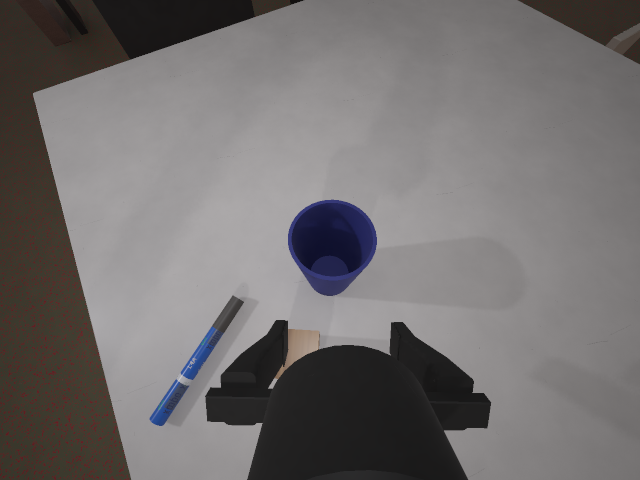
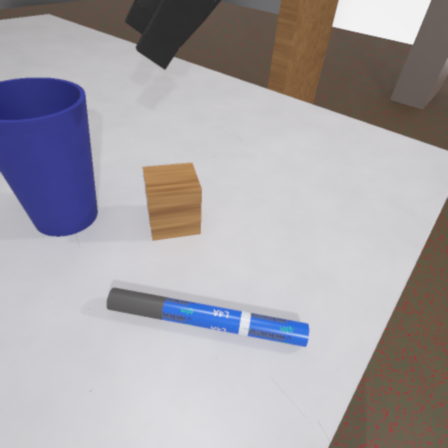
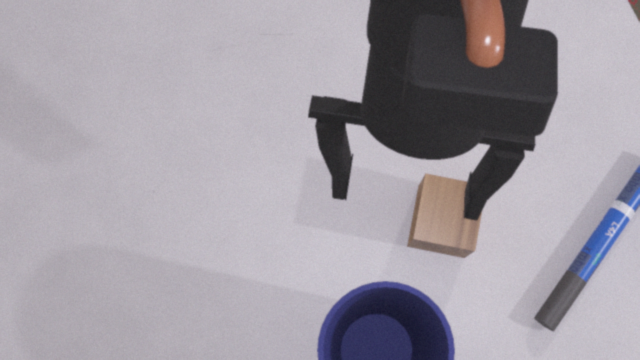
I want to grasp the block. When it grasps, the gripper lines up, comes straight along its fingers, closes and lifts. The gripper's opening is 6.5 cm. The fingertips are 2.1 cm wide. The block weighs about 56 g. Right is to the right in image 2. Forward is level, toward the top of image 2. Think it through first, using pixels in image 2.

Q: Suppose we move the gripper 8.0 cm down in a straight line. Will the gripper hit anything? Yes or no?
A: Path of the gripper's tip: (143, 43) to (152, 143)
Height above the table: 14.5 cm to 6.5 cm
Nothing is in the way.
Answer: No
